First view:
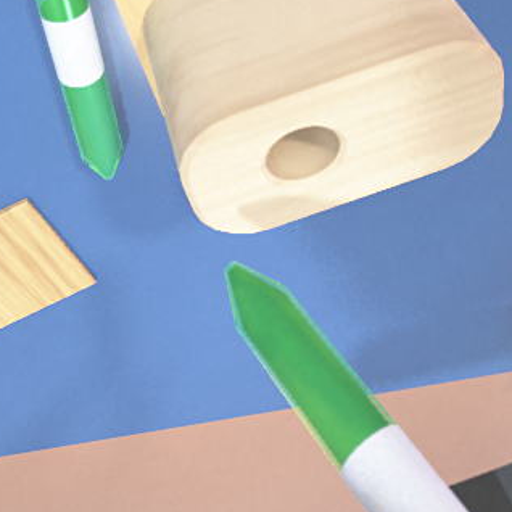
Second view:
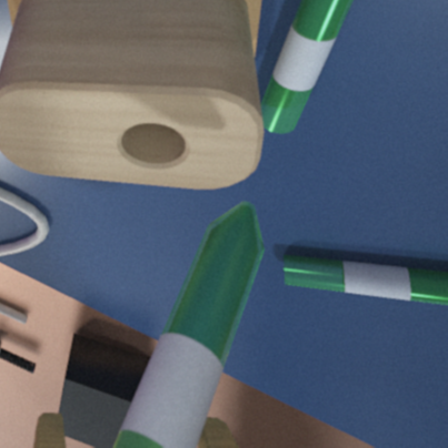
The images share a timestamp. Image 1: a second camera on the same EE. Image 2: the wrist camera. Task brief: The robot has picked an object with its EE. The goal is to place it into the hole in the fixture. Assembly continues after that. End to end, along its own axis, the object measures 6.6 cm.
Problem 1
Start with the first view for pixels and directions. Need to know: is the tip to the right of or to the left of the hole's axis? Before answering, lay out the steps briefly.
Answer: Tip at (230, 266), hole at (304, 157)
Gap along the axis ≈ 14.4 mm
Pushed straight in, it lands at (209, 196)
Its miss has a component of 102.1 px left
Scale that way ≈ 5.93 px/mm
Offset = 102.1 / 5.93 = 17.2 mm
Answer: Left
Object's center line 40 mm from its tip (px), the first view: (407, 500)
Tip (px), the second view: (247, 205)
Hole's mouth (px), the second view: (152, 146)
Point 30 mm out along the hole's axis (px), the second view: (147, 270)
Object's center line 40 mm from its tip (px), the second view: (175, 393)
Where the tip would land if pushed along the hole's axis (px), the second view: (242, 148)
